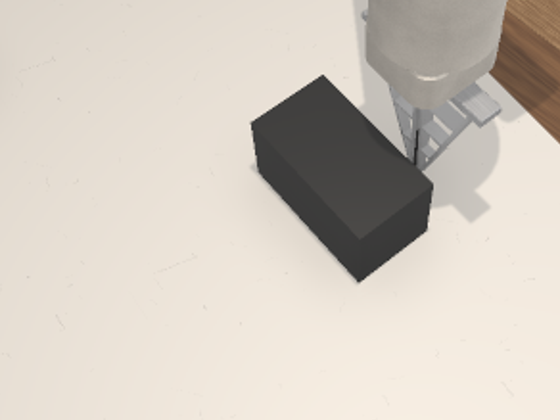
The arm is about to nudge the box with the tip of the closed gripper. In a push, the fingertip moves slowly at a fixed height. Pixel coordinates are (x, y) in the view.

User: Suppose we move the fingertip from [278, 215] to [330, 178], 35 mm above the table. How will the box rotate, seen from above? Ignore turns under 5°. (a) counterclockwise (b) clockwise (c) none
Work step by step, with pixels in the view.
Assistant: In the view, it goes mostly right.
The center of mass is at [340, 178]. Projected to the push's height, it's at [340, 170].
The push's line passes through the center of mass.
Pushing right, through the center of mass, slides it with almost no turn.
Answer: c
